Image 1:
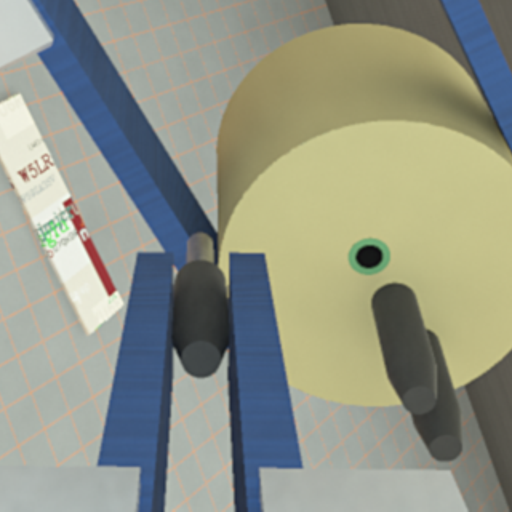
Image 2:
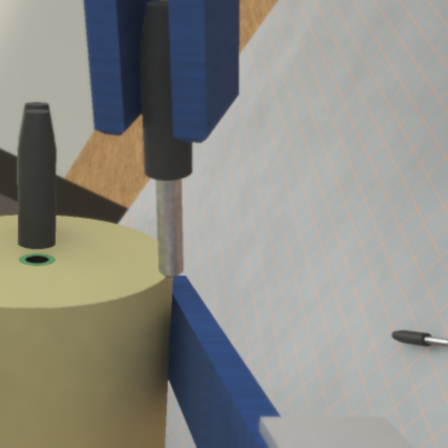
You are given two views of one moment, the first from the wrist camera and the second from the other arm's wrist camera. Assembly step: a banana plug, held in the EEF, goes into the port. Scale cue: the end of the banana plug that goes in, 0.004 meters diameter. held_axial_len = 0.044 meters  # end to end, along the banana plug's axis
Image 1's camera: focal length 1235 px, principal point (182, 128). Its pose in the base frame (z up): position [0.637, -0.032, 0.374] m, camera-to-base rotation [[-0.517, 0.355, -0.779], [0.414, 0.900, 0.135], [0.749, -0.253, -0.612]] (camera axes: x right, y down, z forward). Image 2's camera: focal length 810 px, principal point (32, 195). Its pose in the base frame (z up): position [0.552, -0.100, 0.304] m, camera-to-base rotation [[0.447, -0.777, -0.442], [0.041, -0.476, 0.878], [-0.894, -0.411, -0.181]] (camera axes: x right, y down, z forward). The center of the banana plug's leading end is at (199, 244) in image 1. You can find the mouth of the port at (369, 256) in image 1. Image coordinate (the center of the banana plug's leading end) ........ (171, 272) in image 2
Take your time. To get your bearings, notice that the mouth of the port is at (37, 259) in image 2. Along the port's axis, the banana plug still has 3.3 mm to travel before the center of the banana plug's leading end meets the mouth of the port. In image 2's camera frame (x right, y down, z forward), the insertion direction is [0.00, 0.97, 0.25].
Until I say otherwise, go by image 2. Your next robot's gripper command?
Tilt the banana plug's back end 5° right and 10° farther from the camera, pivoting on its tip. Shift the banana plug 23.0 mm left and 13.9 mm farther from the camera. Then slide it straight in.
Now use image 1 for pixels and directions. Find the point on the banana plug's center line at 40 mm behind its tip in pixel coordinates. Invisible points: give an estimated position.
(200, 347)
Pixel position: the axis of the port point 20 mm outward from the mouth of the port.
(386, 327)
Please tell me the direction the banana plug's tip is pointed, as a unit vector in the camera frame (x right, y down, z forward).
[0.01, -0.22, 0.97]
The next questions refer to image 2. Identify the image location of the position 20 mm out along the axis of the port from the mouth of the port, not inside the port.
(37, 152)
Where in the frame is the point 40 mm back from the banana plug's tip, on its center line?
(164, 28)
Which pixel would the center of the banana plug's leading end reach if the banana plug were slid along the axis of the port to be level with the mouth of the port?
(170, 291)
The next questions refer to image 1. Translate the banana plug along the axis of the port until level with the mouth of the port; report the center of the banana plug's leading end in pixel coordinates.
(200, 233)
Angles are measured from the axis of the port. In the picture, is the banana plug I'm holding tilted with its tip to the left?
Yes
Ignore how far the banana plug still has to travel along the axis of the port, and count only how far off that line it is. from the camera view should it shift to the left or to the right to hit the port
to the right
